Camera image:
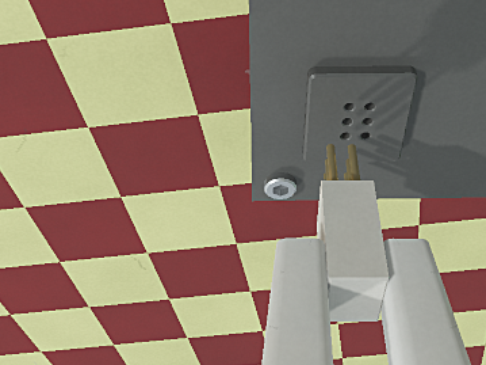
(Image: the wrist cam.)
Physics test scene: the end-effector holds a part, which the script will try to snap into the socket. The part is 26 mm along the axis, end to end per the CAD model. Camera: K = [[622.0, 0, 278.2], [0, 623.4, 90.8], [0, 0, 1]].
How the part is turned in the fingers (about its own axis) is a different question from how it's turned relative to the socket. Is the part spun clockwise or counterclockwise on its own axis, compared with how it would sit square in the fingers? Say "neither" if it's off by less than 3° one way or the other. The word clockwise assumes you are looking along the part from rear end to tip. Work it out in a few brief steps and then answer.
Across its tip, its midline runs from [326, 161] to [352, 161]
Square in the fingers, that would run from [326, 161] to [352, 161]
So it's rolled about 0°
Final answer: neither
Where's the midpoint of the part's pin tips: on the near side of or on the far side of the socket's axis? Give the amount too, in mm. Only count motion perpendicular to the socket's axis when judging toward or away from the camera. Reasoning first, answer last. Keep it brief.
Tip at [339, 161], socket at [357, 122]
Gap along the axis ≈ 5.3 mm
Pushed straight in, it lands at [336, 138]
Its miss has a component of 12.6 px to the far side
Scale that way ≈ 4.01 px/mm
Offset = 12.6 / 4.01 = 3.1 mm
Final answer: far side, 3.1 mm
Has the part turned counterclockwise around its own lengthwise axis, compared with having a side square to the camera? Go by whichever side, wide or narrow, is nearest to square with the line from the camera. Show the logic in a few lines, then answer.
Across its tip, its midline runs from [326, 161] to [352, 161]
Square to the camera, that would run from [326, 162] to [352, 159]
So it's rolled about 9° clockwise
Final answer: no
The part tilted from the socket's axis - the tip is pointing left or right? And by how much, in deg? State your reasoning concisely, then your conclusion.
Tip at [339, 161]
20 mm back along its center line: [350, 264]
If it were straight, that would be at [354, 265]
The difference has a component of 3.3 px left
At about 6.91 px/mm, that's 3.3 / 6.91 = 0.5 mm
Its rear end leans asin(0.5 / 20) = 1° that way, so its tip points right
Final answer: right, 1°
